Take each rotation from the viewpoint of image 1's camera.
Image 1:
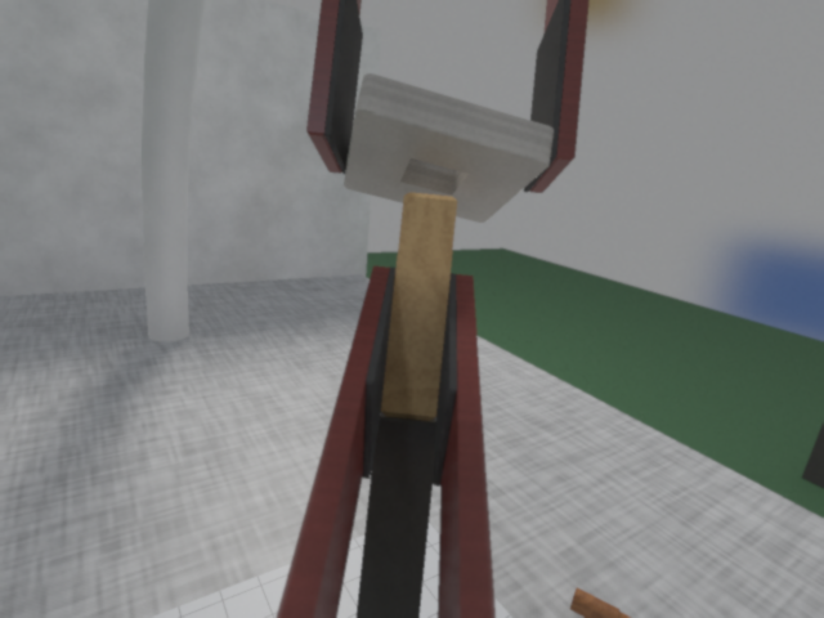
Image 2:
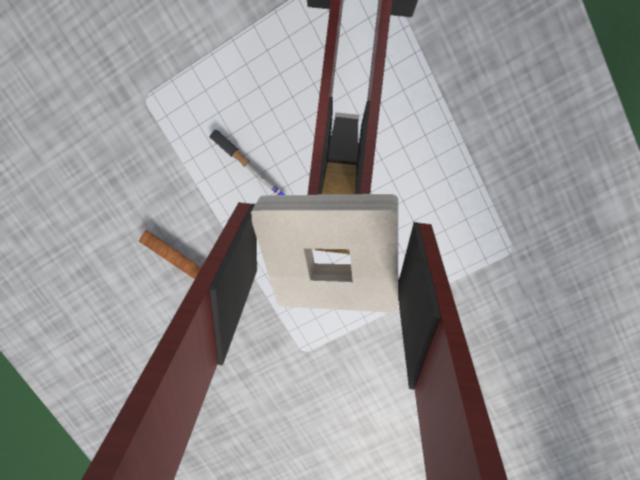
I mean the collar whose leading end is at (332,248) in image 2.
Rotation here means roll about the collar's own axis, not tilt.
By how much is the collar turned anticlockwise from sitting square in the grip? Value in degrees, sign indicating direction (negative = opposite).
-11
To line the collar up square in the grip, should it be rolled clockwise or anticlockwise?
anticlockwise
